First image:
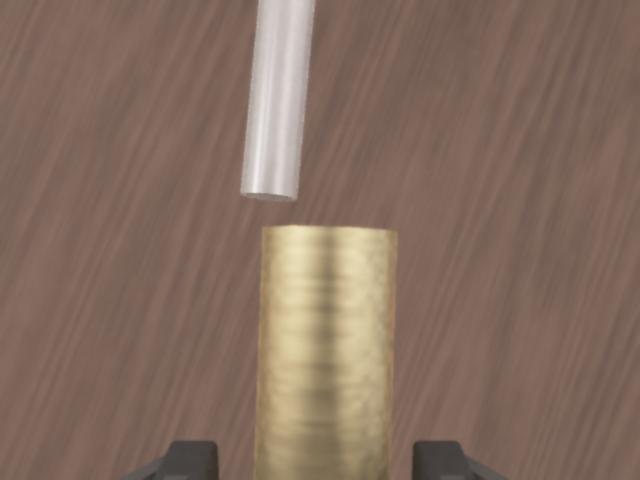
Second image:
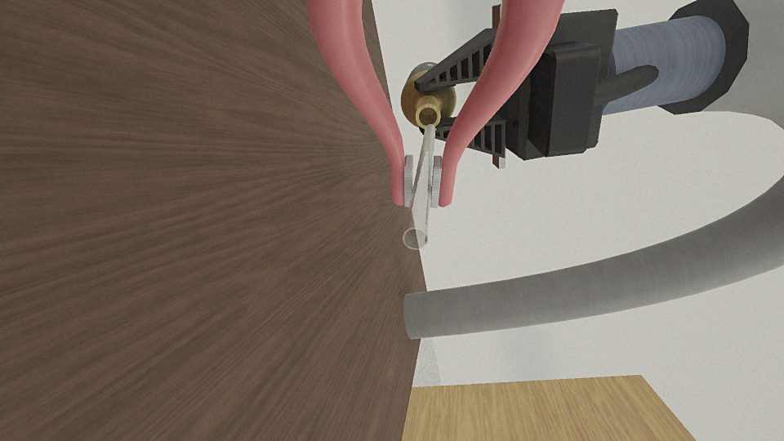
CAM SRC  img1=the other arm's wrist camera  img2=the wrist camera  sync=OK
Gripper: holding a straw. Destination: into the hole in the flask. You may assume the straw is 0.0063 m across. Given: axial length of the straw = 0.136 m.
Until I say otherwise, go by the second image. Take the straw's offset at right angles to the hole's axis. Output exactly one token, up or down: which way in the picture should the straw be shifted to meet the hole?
up

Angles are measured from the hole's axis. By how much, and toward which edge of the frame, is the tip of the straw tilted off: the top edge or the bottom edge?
3° toward the bottom edge

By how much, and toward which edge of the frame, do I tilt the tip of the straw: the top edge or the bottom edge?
3° toward the top edge

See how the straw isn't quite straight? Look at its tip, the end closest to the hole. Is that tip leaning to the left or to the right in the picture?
Right

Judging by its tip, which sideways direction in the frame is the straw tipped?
Right

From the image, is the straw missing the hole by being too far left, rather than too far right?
No

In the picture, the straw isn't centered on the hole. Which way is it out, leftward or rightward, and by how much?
Rightward, 1.8 mm

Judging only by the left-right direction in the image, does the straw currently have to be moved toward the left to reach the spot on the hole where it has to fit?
Yes
